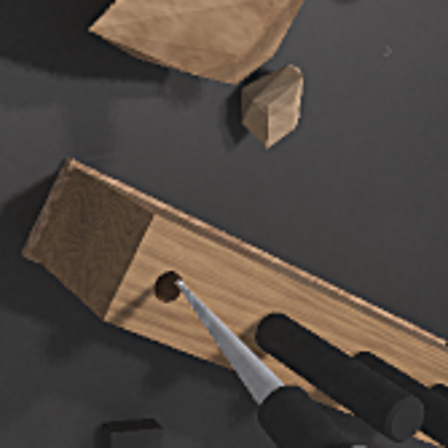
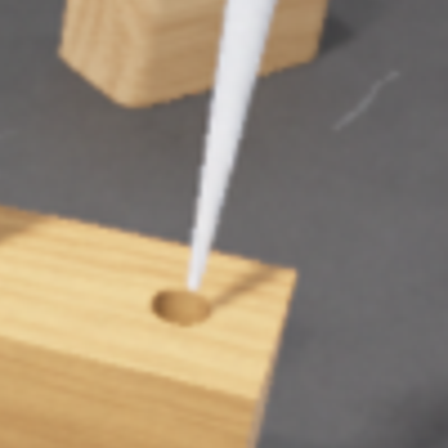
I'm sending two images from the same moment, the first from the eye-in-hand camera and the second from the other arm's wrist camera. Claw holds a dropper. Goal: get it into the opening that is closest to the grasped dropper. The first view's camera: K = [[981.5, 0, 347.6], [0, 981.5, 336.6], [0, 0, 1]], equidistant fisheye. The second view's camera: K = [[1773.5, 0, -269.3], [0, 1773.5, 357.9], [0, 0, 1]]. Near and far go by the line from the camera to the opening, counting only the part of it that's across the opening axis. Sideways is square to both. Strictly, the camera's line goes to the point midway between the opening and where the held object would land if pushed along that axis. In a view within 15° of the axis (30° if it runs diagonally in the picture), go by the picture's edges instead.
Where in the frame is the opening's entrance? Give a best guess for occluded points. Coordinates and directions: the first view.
(168, 287)
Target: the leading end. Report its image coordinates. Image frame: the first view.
(178, 282)
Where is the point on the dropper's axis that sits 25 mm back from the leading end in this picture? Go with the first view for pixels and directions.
(220, 333)
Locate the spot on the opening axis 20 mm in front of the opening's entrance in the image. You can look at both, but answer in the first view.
(205, 314)
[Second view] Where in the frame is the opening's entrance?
(180, 307)
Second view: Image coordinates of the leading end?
(193, 286)
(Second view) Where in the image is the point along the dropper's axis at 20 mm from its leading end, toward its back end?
(223, 140)
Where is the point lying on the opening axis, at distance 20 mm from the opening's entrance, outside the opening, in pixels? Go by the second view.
(205, 176)
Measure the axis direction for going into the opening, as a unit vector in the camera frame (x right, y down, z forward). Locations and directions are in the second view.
[0.01, 0.78, 0.63]
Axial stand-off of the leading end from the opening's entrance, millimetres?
5 mm
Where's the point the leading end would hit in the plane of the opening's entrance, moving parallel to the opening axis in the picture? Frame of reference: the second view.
(186, 320)
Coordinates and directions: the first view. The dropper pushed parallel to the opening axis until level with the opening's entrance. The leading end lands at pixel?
(169, 275)
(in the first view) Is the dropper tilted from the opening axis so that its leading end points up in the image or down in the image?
up
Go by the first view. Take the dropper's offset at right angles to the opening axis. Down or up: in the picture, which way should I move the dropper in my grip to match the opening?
down
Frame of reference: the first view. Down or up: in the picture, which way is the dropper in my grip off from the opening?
up
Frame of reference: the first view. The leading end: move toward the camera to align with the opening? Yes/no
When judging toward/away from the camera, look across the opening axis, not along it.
no
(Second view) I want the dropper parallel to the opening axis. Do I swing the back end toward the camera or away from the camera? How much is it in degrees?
toward, 9 deg
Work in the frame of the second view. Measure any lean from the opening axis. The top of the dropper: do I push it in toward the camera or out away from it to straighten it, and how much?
In toward the camera, 9 degrees
